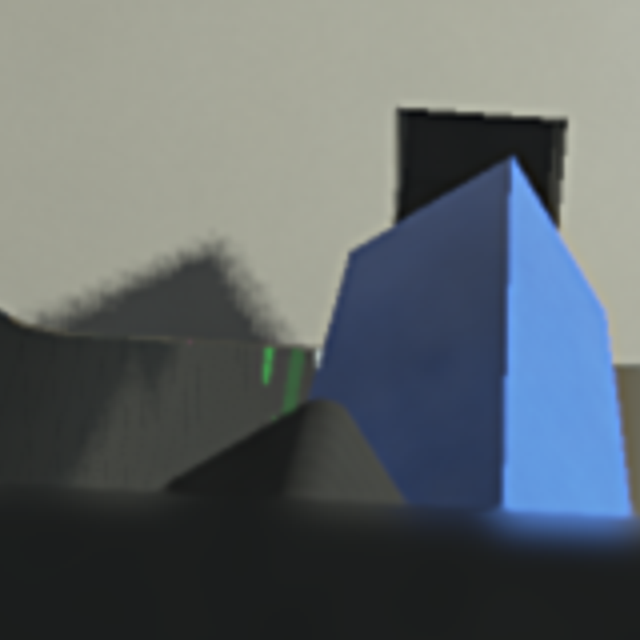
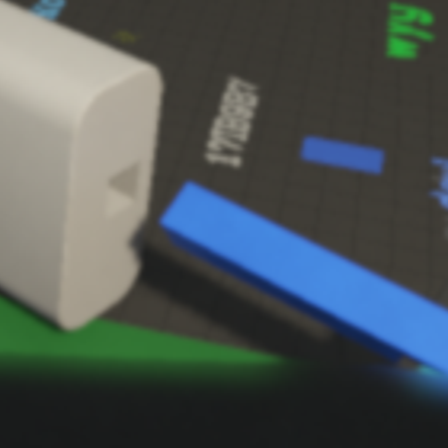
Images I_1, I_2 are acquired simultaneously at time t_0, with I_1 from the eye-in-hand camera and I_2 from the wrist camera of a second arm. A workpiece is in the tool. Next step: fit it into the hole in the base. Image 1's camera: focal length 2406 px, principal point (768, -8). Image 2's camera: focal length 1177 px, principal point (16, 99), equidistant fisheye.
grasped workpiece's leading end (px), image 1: (478, 281)
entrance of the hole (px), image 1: (475, 196)
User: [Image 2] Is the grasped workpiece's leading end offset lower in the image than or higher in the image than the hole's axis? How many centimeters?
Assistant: higher, 0.16 cm
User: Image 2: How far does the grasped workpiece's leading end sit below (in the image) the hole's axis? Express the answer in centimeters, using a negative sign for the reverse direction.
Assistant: -0.16
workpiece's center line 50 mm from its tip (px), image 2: (343, 297)
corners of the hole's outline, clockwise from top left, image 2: (109, 179), (140, 160), (135, 201), (104, 220)
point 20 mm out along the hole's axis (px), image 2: (182, 221)
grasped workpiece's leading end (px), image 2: (180, 213)
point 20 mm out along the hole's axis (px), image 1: (469, 264)
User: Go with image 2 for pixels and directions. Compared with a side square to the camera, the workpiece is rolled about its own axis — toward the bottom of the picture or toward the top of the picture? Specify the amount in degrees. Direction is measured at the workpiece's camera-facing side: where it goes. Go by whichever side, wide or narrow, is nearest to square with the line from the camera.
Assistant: Unclear from this view: probably between 39 degrees up and 9 degrees up. I'd look again from closer, or from another side.
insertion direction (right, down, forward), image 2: [-0.72, -0.36, 0.59]
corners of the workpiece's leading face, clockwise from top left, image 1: (349, 251), (511, 157), (606, 312), (446, 405)
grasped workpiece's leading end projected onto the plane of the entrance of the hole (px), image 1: (483, 219)
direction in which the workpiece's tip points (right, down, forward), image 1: [-0.10, -0.15, 0.98]
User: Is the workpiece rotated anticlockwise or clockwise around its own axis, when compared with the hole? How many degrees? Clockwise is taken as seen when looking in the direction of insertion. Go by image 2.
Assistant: anticlockwise, 35 degrees
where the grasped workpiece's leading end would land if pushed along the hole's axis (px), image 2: (126, 185)
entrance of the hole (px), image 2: (122, 190)
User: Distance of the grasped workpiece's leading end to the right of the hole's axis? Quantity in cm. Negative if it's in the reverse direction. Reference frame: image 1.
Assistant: 0.05
